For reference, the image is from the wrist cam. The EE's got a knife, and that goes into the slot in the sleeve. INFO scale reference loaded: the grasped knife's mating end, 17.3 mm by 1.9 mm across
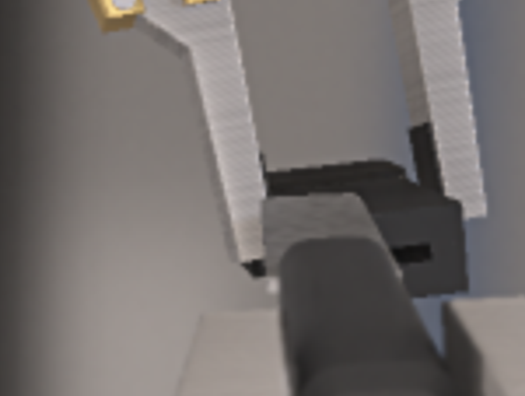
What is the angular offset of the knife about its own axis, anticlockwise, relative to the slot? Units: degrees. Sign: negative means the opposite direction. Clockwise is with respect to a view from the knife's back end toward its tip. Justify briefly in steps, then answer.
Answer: Across its tip, its midline runs from [263, 200] to [353, 195]
Matched to the slot, that would run from [263, 202] to [353, 193]
So it's rolled about 2° clockwise
Answer: -2

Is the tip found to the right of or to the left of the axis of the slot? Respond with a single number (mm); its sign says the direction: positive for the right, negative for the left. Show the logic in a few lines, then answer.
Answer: Tip at [308, 198], slot at [381, 258]
Gap along the axis ≈ 1.9 mm
Pushed straight in, it lands at [306, 196]
Its miss has a component of 75.8 px to the left
Scale that way ≈ 5.42 px/mm
Offset = 75.8 / 5.42 = 14.0 mm
Answer: -14.0

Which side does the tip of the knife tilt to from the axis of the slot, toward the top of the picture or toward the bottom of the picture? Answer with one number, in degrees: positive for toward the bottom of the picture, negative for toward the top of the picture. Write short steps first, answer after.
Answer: Tip at [308, 198]
50 mm back along its center line: [324, 250]
If it were straight, that would be at [373, 240]
The difference has a component of 9.5 px toward the bottom of the picture
At about 6.86 px/mm, that's 9.5 / 6.86 = 1.4 mm
Its back end leans asin(1.4 / 50) = 2° that way, so its tip points toward the top of the picture
Answer: -2

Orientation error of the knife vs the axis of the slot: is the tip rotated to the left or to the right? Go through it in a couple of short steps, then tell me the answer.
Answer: Tip at [308, 198]
50 mm back along its center line: [324, 250]
If it were straight, that would be at [373, 240]
The difference has a component of 48.7 px to the left
At about 6.79 px/mm, that's 48.7 / 6.79 = 7.2 mm
Its back end leans asin(7.2 / 50) = 8° that way, so its tip points to the right
Answer: right

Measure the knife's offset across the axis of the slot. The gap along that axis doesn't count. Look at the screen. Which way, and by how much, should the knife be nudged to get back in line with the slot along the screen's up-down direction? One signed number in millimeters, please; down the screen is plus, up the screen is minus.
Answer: +11.5 mm
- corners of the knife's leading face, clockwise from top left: [262, 197], [353, 193], [353, 198], [263, 202]
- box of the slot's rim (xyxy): [330, 242, 432, 273]
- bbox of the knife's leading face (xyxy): [262, 193, 353, 202]
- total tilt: 8°
